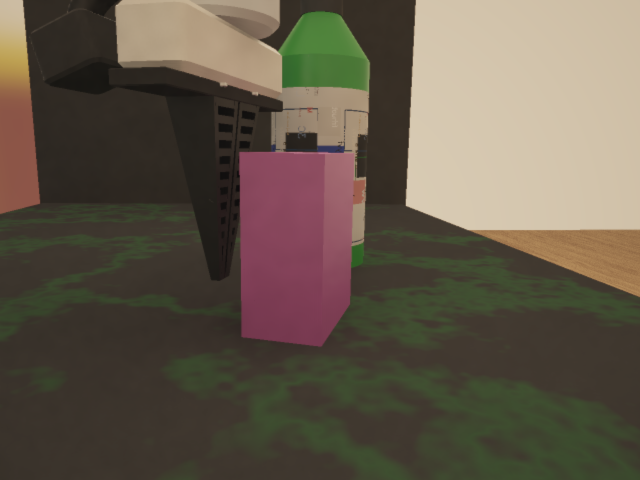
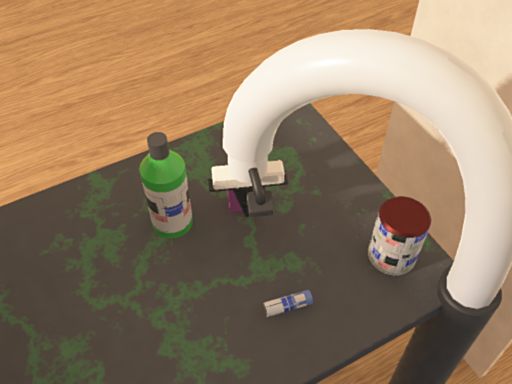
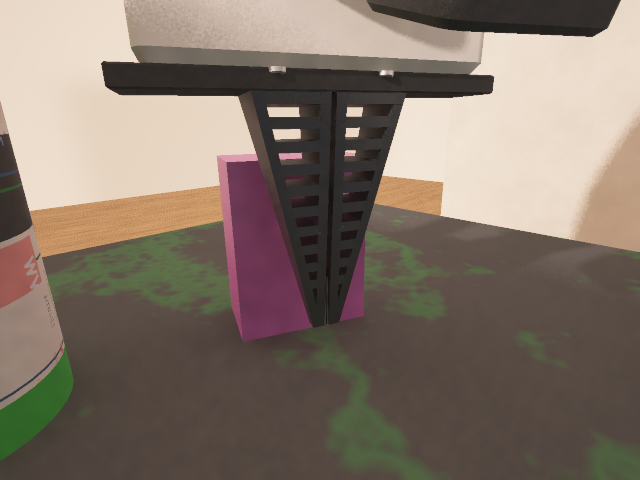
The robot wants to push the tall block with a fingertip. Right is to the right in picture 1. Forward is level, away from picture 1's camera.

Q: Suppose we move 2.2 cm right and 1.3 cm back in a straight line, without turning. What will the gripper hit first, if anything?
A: The tall block
